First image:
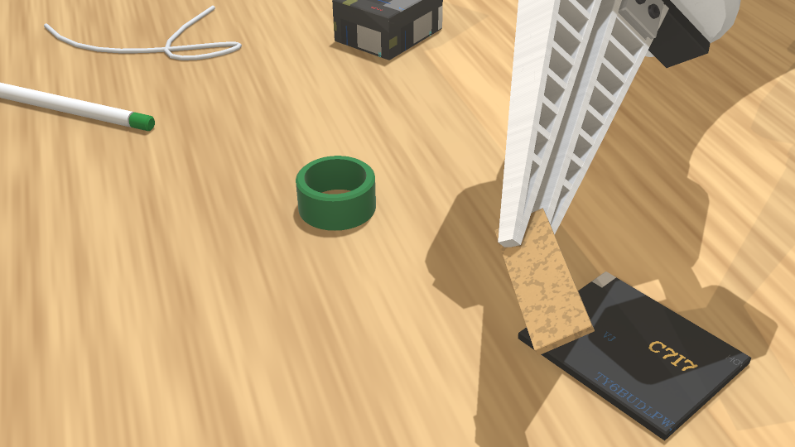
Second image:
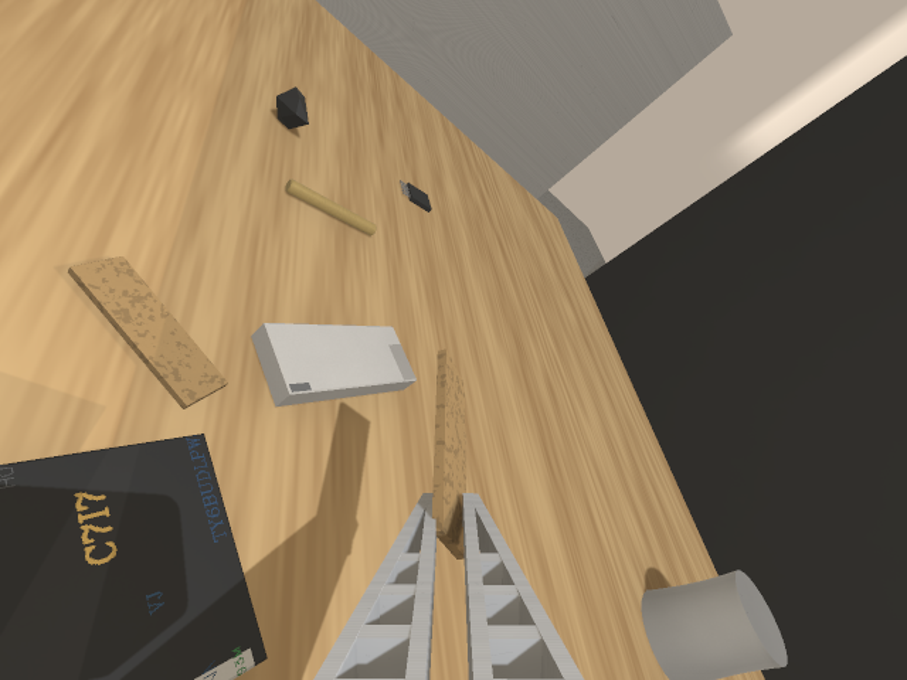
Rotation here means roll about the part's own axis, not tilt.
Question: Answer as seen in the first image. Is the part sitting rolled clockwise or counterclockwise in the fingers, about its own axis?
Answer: Clockwise
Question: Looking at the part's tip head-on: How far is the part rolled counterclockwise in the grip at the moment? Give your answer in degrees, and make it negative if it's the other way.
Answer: -20
